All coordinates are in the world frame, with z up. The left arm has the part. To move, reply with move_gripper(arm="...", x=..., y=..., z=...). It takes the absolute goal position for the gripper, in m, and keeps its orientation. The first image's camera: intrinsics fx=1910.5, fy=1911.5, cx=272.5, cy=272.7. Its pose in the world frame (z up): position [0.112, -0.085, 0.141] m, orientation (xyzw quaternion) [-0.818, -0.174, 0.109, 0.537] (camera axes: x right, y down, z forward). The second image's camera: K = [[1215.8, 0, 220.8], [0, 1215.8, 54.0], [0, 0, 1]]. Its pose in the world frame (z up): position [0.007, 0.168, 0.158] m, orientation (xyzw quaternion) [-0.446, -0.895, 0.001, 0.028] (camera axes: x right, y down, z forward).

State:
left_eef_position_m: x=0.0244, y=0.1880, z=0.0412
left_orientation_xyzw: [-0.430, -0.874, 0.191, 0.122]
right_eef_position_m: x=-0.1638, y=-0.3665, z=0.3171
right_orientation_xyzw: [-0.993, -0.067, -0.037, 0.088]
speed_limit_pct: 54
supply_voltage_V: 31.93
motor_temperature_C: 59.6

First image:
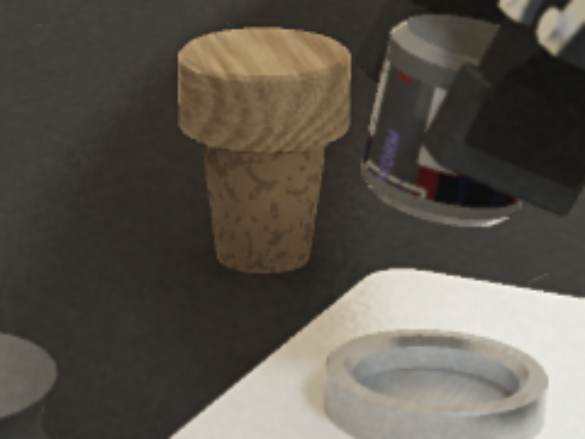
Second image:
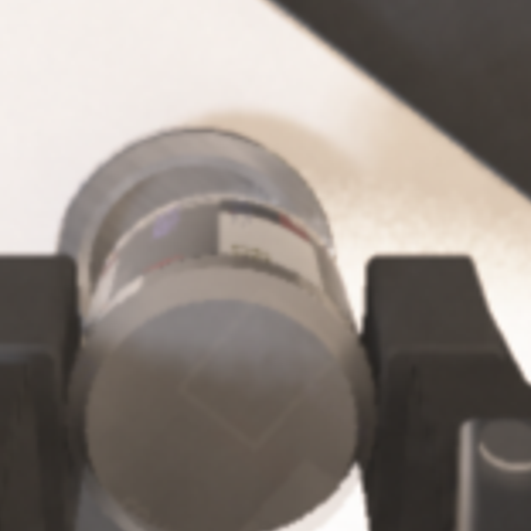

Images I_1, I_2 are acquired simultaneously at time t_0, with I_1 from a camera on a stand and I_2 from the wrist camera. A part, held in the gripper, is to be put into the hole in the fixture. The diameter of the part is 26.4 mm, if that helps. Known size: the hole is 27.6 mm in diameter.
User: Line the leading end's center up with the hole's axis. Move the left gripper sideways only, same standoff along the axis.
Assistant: move_gripper(arm="left", x=0.0258, y=0.1892, z=0.0411)
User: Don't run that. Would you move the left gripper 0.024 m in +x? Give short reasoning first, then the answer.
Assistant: Now at x=0.0244, y=0.1880, z=0.0412
Move by x=0.0240, y=0.0000, z=0.0000
x: 0.0244 + 0.0240 = 0.0484
y: 0.1880 + 0.0000 = 0.1880
z: 0.0412 + 0.0000 = 0.0412
So: move_gripper(arm="left", x=0.0484, y=0.1880, z=0.0412)
